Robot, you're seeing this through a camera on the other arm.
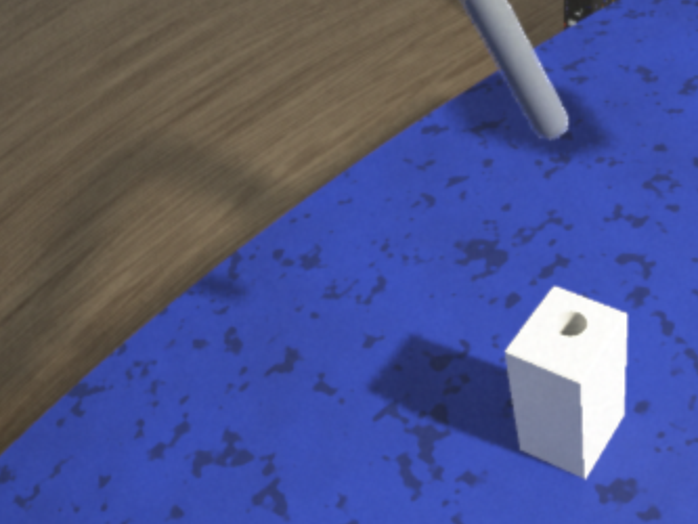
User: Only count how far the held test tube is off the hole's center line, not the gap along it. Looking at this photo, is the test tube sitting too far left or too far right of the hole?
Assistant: It's sitting too far left.
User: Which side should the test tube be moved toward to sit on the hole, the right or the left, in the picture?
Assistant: right
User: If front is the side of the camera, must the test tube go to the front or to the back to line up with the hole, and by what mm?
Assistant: To the front, 3 mm.
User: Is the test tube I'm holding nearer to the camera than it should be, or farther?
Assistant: It's farther than it should be.
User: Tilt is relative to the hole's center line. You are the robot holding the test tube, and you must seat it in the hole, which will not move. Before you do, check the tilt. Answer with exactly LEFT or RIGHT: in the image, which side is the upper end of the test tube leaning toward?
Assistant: LEFT
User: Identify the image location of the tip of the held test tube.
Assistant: (556, 134)
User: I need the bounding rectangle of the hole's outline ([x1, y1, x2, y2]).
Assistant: [553, 310, 587, 336]
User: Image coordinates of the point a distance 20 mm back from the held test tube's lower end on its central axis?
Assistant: (520, 67)
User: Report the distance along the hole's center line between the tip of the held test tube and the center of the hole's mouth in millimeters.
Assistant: 64 mm
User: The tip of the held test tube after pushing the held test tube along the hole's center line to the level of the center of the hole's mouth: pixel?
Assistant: (565, 315)
